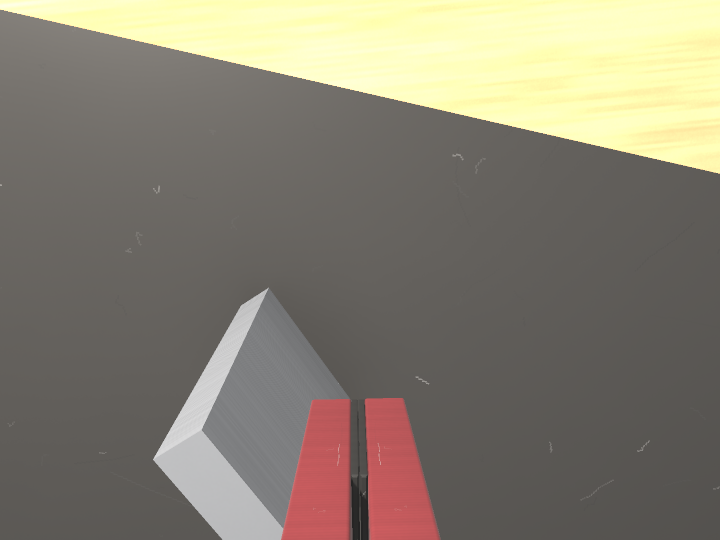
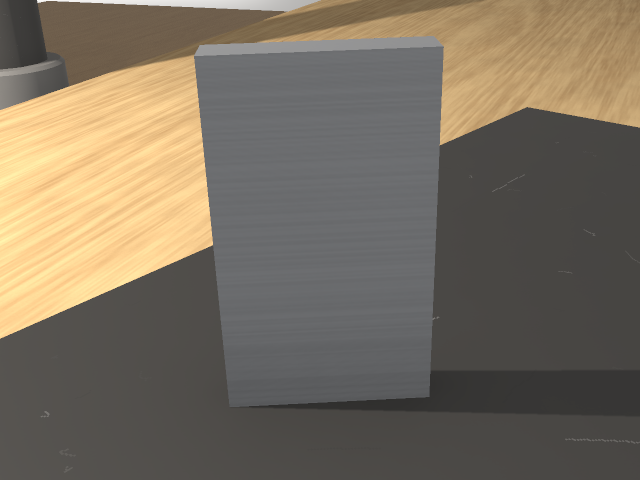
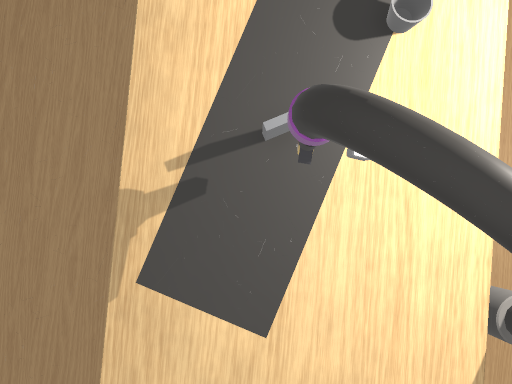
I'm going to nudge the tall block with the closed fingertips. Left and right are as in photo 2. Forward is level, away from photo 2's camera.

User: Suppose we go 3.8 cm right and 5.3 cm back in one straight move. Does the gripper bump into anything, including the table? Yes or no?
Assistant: No
